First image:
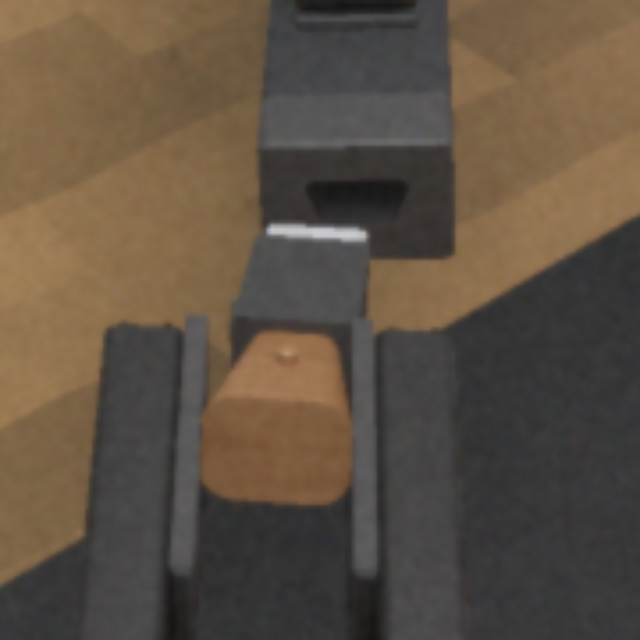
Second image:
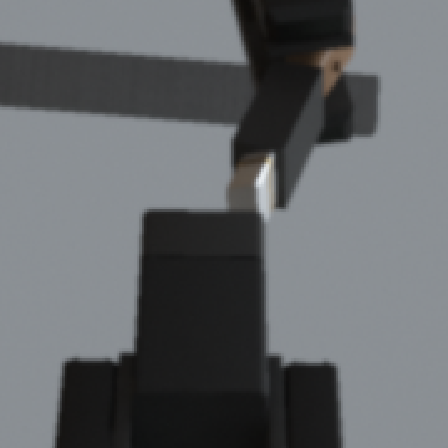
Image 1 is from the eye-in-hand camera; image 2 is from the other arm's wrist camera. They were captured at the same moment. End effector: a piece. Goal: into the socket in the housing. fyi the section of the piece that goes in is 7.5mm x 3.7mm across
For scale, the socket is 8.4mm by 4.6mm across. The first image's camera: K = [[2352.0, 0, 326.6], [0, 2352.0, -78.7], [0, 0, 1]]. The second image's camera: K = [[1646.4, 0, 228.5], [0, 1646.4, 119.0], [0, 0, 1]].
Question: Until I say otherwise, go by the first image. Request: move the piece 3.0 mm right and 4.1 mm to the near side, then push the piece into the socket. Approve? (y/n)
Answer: No. That move goes the wrong way. Swing the piece's tail end 3 degrees right and 17 degrees to the far side, pivoting on its tip. Twist it 4 degrees counterclockwise, as seen from its tail end. Move the piece 3.0 mm right and 4.1 mm to the far side. Then slide it straight in.
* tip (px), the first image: (317, 249)
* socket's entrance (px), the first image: (357, 203)
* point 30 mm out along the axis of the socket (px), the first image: (352, 457)
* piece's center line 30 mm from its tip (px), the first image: (283, 409)
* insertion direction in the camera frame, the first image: [0.02, -0.49, 0.87]
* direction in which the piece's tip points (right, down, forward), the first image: [0.07, -0.20, 0.98]
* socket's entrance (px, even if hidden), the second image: (202, 265)
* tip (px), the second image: (242, 208)
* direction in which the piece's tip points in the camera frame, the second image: [-0.30, 0.57, -0.76]
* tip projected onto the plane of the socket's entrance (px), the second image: (243, 285)
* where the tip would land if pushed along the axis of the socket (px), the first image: (321, 161)

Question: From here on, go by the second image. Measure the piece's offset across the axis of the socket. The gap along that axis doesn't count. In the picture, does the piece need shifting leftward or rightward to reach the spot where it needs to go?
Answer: It needs shifting leftward.

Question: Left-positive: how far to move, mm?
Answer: 4.2 mm
